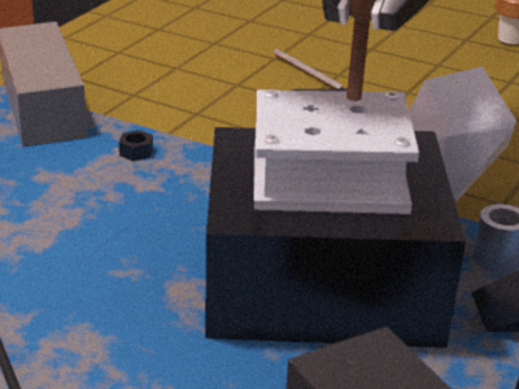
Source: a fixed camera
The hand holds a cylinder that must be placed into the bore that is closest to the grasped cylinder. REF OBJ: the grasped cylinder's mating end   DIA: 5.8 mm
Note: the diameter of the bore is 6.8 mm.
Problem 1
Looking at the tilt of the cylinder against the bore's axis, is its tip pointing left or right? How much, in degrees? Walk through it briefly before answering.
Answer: Tip at (353, 97)
30 mm back along its center line: (361, 24)
If it were straight, that would be at (360, 24)
The difference has a component of 0.9 px right
At about 2.77 px/mm, that's 0.9 / 2.77 = 0.3 mm
Its back end leans asin(0.3 / 30) = 1° that way, so its tip points left
So: left, 1°
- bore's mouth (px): (358, 109)
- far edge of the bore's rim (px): (358, 105)
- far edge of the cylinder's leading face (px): (354, 94)
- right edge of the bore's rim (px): (367, 110)
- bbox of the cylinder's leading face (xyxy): [346, 94, 361, 101]
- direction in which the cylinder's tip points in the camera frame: [0.02, 0.83, 0.56]
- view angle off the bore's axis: 63°
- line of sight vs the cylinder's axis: 64°
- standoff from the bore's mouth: 5.2 mm
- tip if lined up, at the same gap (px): (359, 97)
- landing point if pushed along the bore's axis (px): (352, 109)
